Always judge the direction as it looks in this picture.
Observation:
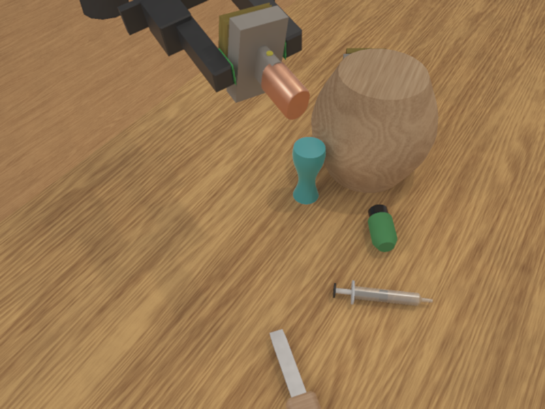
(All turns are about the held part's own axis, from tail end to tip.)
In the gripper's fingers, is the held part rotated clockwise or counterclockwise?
clockwise
